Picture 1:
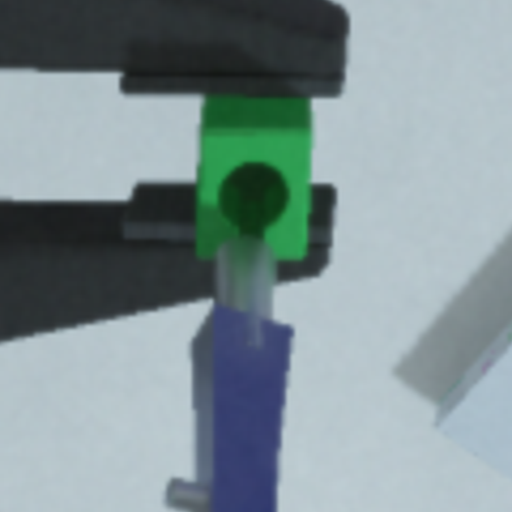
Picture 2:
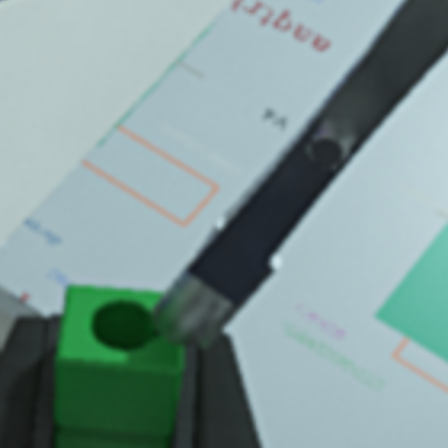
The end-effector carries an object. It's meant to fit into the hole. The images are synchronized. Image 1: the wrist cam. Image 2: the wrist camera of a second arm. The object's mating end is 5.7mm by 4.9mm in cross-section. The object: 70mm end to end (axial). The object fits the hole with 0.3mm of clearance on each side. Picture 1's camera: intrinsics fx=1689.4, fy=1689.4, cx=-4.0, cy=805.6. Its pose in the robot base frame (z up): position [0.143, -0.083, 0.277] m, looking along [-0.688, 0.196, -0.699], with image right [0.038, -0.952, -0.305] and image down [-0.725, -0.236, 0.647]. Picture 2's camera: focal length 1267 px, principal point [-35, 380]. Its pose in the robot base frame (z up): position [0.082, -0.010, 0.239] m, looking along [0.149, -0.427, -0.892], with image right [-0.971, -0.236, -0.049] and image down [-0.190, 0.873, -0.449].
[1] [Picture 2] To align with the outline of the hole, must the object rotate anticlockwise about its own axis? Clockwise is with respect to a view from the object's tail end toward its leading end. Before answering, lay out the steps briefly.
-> Across its leading end, its midline runs from [149, 303] to [204, 343]
Matched to the hole, that would run from [146, 312] to [206, 334]
So it's rolled about 22° clockwise
So: yes
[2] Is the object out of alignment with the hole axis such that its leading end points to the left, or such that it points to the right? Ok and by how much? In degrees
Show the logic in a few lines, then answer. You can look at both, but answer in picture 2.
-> Leading end at [176, 323]
30 mm back along its center line: [389, 66]
If it were straight, that would be at [219, 29]
The difference has a component of 176.4 px to the right
At about 15.6 px/mm, that's 176.4 / 15.6 = 11.3 mm
Its tail end leans asin(11.3 / 30) = 22° that way, so its leading end points to the left
So: left, 22°
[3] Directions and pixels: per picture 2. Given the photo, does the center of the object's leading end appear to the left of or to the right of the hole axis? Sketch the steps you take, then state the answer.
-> Leading end at [176, 323], hole at [123, 324]
Gap along the axis ≈ 1.3 mm
Pushed straight in, it lands at [175, 332]
Its miss has a component of 52.9 px to the right
Scale that way ≈ 11.83 px/mm
Offset = 52.9 / 11.83 = 4.5 mm
So: right
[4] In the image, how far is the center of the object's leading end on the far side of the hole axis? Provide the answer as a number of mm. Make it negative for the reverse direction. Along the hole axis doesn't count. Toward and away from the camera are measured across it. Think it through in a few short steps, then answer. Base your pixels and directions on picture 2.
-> Picture 2: leading end at [176, 323], hole at [123, 324]
Picture 1: leading end at [245, 256], hole at [252, 197]
Let g be the gap along the axis, d the offset away from picture 2's camera, and s the offset to the right in picture 2
s ≈ 4.5 mm
In picture 2 it looks 0.5 mm out along the axis: 0.64 g + 0.77 d - 0.02 s = 0.5
In picture 1 it looks -0.5 mm across the axis (right is positive): 1.0 d - 0.04 s = -0.5
Solving: g = 1.3 mm, d = -0.3 mm
So: -0.3
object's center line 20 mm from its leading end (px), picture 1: [237, 450]
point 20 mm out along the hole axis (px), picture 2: [139, 149]
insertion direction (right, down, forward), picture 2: [0.04, 0.61, 0.80]
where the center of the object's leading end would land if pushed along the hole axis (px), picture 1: [245, 250]
